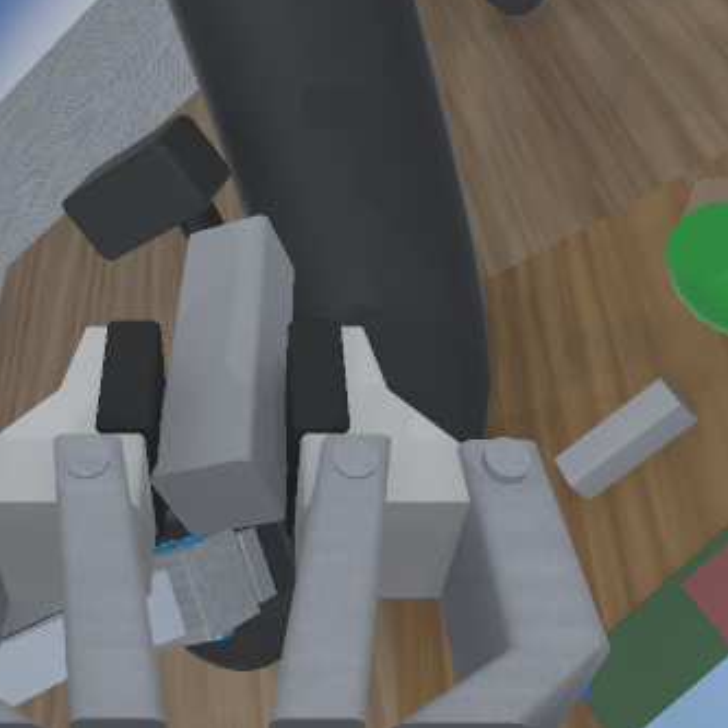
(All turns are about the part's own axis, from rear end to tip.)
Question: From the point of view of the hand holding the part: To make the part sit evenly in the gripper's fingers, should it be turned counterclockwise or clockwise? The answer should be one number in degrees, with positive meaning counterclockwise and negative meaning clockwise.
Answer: -22
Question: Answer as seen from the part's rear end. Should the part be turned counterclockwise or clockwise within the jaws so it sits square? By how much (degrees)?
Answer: Clockwise, 22°
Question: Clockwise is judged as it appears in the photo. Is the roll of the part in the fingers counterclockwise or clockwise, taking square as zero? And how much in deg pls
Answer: Counterclockwise, 22°
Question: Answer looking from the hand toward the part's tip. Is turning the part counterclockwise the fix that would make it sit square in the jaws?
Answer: No
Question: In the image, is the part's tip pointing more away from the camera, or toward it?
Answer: Away
